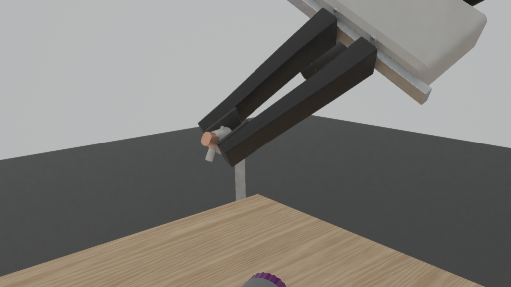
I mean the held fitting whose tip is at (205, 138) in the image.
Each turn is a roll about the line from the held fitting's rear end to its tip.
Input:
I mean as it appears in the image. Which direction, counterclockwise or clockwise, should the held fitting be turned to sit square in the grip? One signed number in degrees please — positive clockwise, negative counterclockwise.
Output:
20

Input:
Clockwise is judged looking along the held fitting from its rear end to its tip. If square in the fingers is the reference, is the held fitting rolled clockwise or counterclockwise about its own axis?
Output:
clockwise

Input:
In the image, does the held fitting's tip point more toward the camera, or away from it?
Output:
toward
